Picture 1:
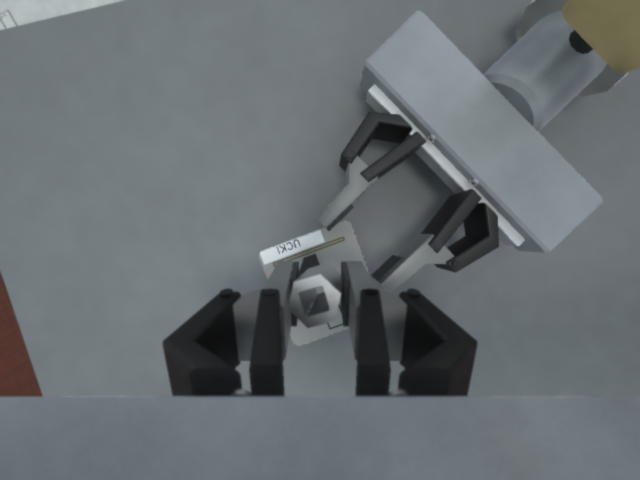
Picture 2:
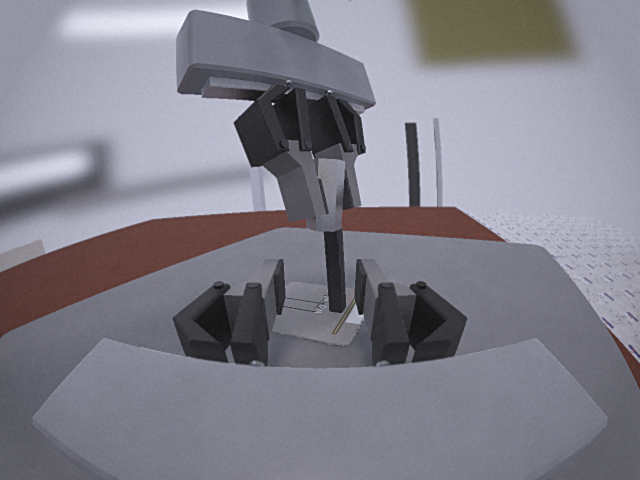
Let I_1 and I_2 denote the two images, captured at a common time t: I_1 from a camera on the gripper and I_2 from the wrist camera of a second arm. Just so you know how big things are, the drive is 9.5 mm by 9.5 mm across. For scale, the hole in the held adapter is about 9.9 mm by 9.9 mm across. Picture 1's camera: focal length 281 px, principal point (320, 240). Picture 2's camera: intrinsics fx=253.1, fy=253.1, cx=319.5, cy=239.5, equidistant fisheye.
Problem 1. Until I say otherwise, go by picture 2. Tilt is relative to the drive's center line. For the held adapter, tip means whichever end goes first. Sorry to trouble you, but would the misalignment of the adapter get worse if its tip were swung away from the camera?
No
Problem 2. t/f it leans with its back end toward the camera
false
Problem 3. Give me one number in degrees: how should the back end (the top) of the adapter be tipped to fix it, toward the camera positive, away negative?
+1.6°
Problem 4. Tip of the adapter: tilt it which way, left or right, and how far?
7.0° to the right
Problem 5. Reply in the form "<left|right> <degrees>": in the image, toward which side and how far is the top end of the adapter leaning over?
right 7.0
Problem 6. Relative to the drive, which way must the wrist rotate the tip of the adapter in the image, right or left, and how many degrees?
Right, 7.0 degrees
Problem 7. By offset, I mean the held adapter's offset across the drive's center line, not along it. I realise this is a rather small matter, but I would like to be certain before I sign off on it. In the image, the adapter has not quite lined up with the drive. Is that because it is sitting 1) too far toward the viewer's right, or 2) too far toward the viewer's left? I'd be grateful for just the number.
2
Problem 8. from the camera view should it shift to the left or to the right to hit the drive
to the right
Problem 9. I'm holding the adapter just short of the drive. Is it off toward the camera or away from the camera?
It's off toward the camera.
